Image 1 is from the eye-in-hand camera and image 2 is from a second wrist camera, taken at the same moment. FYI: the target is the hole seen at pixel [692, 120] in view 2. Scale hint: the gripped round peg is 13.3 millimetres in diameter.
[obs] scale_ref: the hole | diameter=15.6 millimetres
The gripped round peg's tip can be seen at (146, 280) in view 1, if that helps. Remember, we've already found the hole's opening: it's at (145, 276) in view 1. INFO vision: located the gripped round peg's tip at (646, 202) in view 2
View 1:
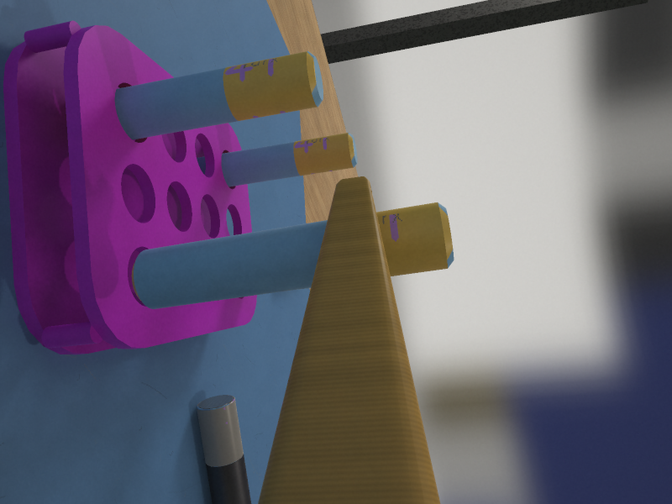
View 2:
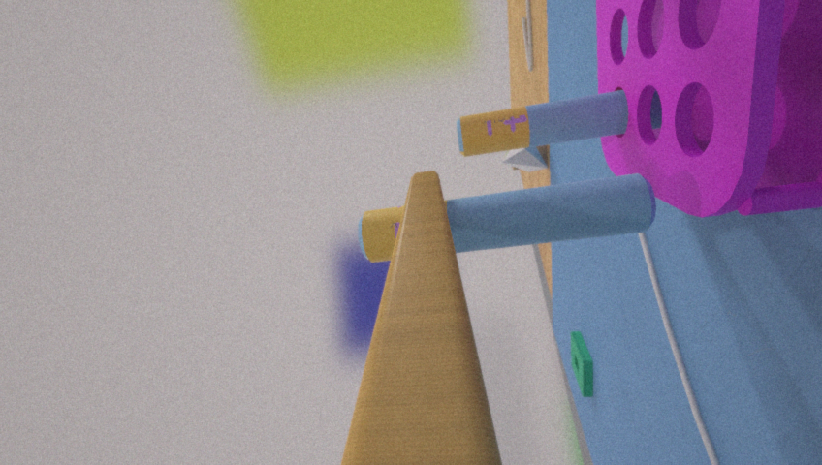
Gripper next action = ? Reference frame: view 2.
Move the gripped round peg 16.3 mm up in the image and 1.4 mm toward the camera. Then push it straight in.
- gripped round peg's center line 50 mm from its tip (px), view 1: (367, 246)
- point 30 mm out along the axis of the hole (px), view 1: (256, 262)
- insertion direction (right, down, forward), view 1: [-0.98, 0.12, 0.17]
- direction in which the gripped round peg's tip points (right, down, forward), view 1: [-0.97, 0.15, 0.18]
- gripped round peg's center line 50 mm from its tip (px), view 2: (427, 229)
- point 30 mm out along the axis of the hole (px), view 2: (546, 142)
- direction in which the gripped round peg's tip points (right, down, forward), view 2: [0.97, -0.12, -0.20]
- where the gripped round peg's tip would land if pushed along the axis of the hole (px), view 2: (694, 196)
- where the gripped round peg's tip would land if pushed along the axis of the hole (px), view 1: (106, 284)

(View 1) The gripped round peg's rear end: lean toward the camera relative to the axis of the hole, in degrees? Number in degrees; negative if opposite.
1

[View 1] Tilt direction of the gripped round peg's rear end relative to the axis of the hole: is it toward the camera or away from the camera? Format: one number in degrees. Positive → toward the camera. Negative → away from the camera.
1

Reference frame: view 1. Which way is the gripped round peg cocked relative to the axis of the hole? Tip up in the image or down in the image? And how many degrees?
down, 1 deg

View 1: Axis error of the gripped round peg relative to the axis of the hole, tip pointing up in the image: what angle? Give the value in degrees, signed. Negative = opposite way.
-1
